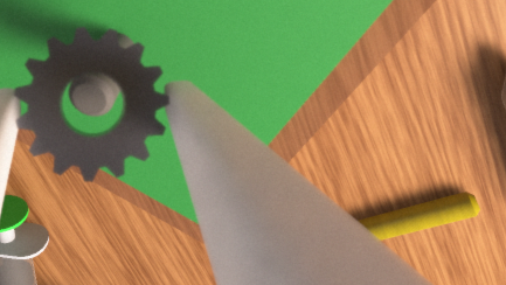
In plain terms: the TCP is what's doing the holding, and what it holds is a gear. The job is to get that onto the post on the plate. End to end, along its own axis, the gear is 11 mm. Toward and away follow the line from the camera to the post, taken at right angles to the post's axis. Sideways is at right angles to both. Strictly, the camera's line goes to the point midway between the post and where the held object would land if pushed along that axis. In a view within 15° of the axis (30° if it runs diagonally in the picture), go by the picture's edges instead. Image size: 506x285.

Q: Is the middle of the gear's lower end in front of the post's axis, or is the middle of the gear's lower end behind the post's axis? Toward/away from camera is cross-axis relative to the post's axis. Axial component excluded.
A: in front
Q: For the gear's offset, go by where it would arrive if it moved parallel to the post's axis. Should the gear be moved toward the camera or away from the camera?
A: away from the camera
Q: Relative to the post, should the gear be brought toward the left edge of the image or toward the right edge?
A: It should be brought toward the left edge.
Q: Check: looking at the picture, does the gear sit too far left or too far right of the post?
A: Too far right
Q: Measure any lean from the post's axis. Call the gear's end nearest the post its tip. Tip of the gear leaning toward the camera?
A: No
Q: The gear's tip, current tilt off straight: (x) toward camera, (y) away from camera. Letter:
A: y
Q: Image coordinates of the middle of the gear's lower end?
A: [92, 103]
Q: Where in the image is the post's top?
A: [89, 99]
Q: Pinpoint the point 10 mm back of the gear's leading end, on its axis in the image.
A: [92, 104]
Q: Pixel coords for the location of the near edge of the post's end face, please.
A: [96, 86]
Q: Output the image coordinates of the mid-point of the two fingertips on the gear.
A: [93, 99]
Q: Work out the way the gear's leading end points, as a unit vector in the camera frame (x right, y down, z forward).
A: [-0.10, 0.01, 1.00]
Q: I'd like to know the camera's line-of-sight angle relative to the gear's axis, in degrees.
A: 1
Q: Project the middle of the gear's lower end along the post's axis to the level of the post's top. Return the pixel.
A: [107, 76]
